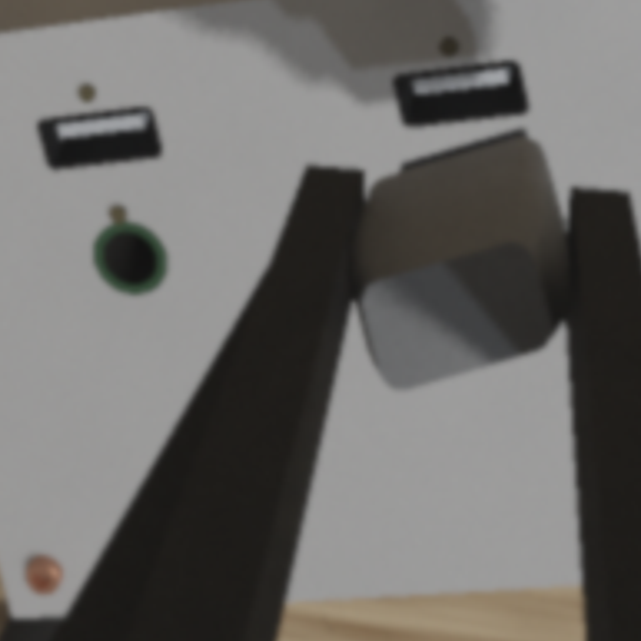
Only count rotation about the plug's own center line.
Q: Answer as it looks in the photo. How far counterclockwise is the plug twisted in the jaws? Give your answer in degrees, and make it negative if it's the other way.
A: +20
